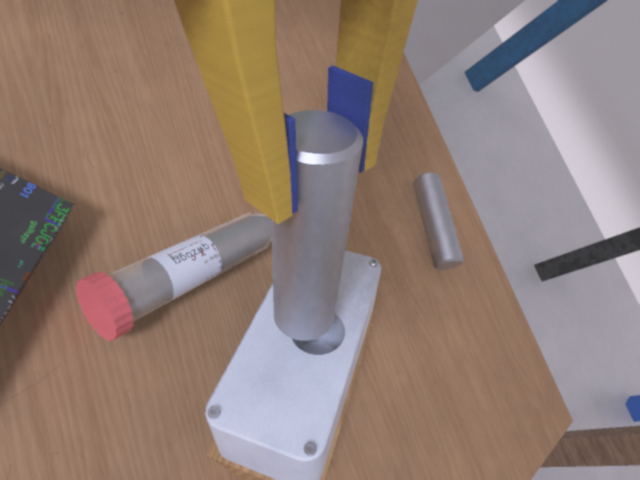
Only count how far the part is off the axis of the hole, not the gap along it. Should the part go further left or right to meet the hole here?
right
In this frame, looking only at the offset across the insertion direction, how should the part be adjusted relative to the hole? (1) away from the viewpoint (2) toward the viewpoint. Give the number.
1
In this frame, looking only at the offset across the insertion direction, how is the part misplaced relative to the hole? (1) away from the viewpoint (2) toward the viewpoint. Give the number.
2
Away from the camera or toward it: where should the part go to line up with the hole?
Away from it
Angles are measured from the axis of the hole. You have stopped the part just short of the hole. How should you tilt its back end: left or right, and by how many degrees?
Left, 2°
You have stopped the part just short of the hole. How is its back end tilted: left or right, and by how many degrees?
Right, 2°
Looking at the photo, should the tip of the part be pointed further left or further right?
It should be pointed further right.
